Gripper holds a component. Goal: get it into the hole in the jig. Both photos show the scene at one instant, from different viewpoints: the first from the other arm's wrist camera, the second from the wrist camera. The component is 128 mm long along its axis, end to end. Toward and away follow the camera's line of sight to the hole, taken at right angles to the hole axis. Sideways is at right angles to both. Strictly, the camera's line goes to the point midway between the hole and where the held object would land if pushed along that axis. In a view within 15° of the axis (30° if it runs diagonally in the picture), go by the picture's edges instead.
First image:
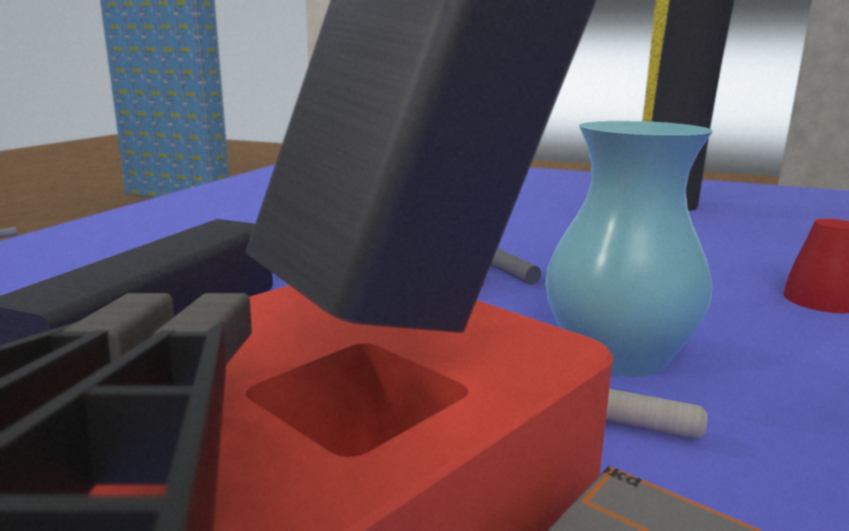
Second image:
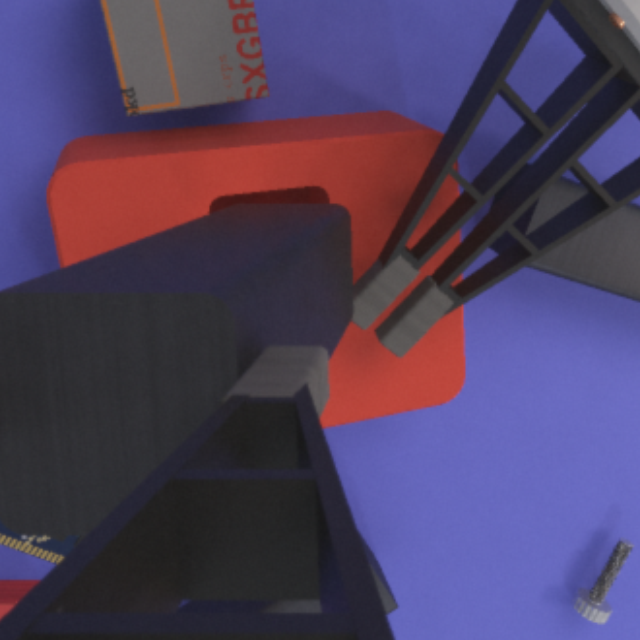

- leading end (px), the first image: [356, 291]
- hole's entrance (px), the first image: [357, 391]
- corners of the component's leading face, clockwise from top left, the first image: [238, 247], [367, 269], [472, 333], [340, 322]
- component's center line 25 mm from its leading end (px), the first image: [399, 174]
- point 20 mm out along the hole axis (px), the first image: [355, 304]
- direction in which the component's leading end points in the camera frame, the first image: [-0.35, 0.92, 0.15]
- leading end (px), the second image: [290, 266]
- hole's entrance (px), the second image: [275, 248]
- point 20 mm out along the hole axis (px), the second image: [286, 266]
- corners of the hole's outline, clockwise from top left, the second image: [206, 197], [328, 184], [338, 294], [223, 312]
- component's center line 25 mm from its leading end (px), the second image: [271, 282]
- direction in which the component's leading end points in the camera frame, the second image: [0.00, -0.21, 0.98]
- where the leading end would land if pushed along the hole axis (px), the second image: [277, 245]
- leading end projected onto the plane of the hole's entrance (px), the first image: [358, 393]

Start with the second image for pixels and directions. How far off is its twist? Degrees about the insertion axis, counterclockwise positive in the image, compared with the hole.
-4

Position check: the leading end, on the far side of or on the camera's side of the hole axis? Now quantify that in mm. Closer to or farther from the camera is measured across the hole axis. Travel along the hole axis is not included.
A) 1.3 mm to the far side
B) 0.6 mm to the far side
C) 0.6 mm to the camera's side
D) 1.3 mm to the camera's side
C

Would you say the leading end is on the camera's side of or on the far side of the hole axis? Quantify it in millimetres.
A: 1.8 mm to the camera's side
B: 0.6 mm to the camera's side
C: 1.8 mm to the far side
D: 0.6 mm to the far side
B

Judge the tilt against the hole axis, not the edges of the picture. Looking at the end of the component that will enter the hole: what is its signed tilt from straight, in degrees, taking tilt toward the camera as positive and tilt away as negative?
-16°

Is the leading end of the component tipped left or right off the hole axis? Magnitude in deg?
14 degrees right

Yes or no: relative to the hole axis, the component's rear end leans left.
yes
